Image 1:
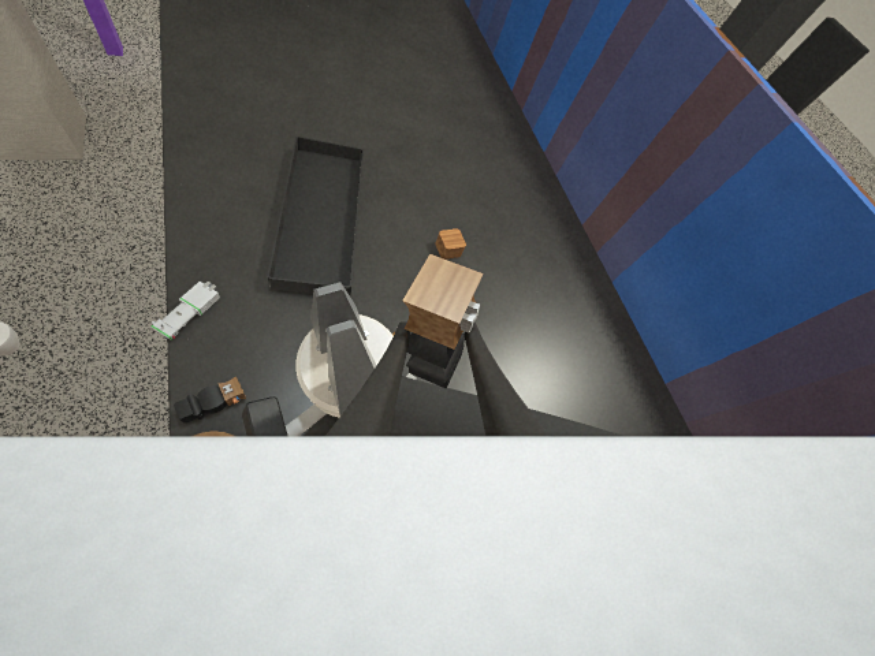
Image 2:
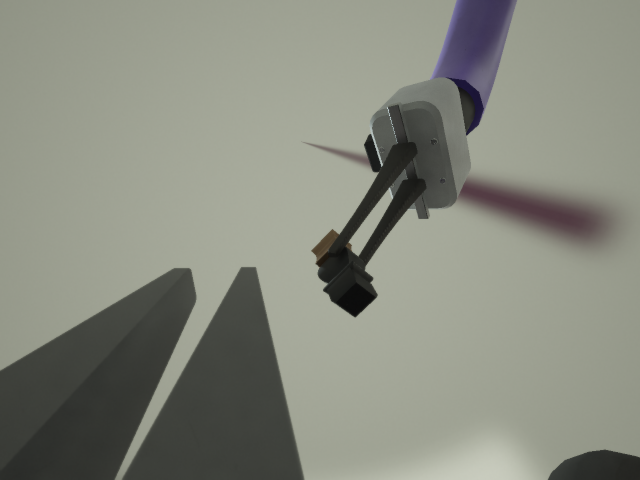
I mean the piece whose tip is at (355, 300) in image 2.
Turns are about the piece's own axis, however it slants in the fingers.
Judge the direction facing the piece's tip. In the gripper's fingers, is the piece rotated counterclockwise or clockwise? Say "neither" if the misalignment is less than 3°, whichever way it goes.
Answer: counterclockwise

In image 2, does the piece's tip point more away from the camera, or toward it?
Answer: toward
